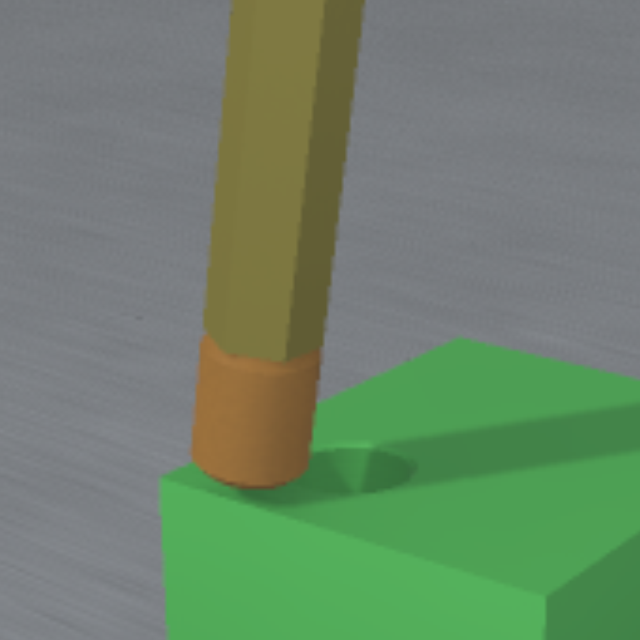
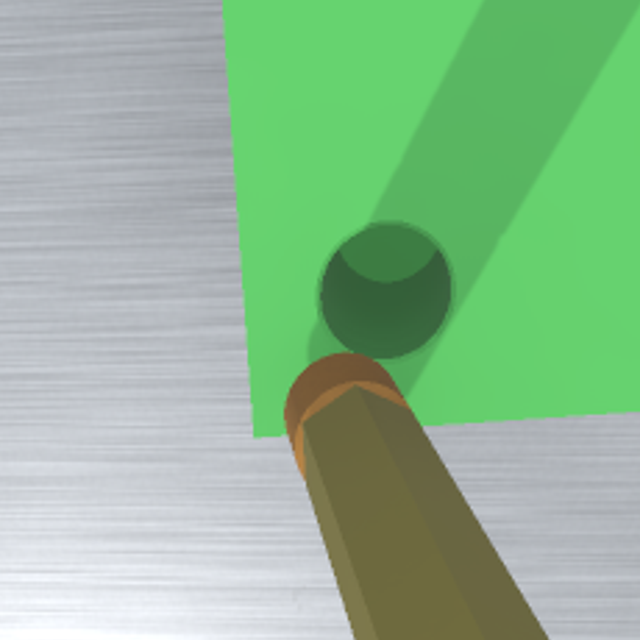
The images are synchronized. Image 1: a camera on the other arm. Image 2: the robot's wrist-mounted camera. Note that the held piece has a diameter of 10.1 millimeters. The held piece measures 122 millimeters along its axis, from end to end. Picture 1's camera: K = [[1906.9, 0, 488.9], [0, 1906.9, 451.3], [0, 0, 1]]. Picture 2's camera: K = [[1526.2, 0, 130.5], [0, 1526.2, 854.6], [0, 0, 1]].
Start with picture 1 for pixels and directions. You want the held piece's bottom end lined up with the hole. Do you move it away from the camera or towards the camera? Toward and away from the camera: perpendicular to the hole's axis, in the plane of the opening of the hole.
away
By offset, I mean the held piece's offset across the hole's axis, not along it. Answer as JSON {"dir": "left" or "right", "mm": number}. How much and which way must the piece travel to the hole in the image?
{"dir": "right", "mm": 9}
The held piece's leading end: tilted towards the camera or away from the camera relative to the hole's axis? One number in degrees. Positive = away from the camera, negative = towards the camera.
+5
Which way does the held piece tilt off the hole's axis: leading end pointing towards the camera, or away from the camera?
away
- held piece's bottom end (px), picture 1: (249, 467)
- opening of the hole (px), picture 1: (350, 467)
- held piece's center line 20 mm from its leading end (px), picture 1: (272, 249)
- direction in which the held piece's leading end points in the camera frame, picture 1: [-0.15, 0.88, 0.44]
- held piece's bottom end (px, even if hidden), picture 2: (340, 409)
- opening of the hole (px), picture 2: (385, 294)
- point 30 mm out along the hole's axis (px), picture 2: (380, 389)
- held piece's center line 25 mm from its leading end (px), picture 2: (379, 495)
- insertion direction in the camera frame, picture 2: [0.15, -0.52, 0.84]
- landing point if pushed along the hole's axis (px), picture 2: (341, 402)
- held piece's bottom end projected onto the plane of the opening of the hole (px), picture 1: (249, 489)
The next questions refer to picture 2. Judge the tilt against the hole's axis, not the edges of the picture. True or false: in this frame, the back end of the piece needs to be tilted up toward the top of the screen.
False
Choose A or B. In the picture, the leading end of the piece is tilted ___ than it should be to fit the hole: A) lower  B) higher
A
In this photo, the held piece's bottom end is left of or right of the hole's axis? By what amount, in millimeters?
3 mm left
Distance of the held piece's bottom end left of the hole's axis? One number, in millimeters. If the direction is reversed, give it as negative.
+3
